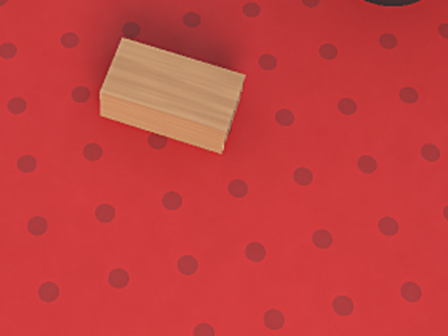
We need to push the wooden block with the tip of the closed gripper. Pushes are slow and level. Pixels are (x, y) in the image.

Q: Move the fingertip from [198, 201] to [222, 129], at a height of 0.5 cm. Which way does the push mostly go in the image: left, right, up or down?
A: up

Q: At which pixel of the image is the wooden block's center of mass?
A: [171, 95]

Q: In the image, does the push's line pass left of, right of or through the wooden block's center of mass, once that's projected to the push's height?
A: Right of it

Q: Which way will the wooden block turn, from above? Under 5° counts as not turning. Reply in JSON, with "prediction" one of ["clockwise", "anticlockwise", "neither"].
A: {"prediction": "anticlockwise"}
